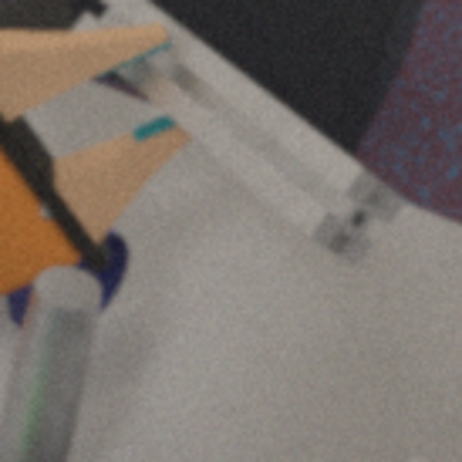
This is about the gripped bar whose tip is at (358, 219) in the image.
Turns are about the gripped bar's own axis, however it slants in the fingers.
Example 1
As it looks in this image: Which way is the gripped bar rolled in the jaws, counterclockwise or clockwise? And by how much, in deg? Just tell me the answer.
Counterclockwise, 18 degrees
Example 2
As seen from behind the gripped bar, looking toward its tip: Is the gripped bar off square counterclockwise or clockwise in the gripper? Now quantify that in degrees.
Clockwise, 18 degrees
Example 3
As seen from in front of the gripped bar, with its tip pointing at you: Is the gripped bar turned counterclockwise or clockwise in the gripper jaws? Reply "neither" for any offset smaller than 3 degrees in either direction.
Counterclockwise
